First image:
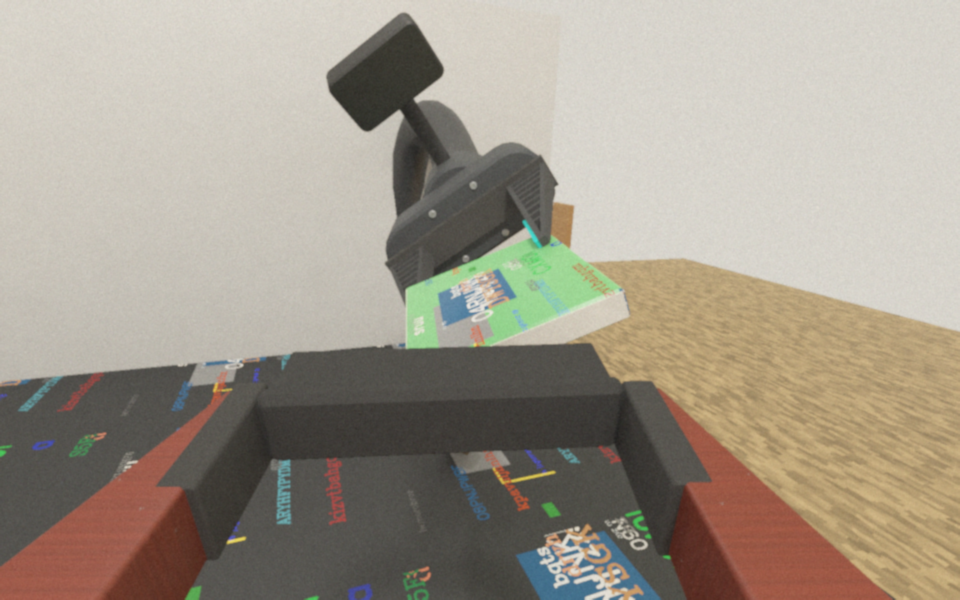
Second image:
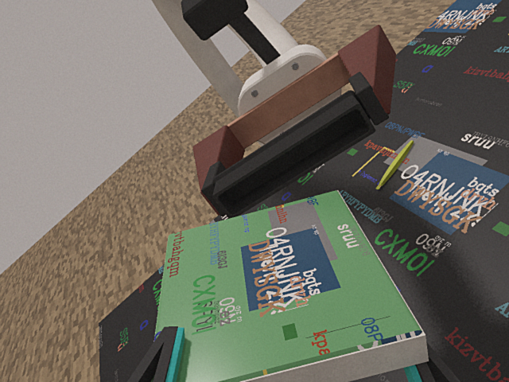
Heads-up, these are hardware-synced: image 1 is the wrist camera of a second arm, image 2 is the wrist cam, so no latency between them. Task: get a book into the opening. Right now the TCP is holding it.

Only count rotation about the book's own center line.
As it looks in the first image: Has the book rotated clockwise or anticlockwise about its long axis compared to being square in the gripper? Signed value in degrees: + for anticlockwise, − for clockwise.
-14

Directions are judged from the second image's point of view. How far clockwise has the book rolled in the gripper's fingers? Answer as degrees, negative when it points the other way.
-14
